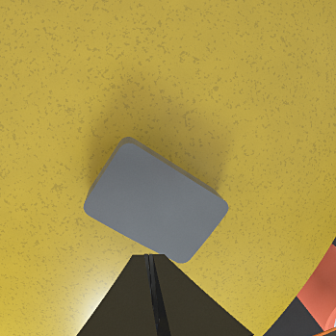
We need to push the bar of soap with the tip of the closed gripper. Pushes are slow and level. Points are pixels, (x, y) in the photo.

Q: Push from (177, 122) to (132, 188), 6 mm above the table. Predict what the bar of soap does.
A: It slides, and turns counterclockwise by about 40° (seen from above).
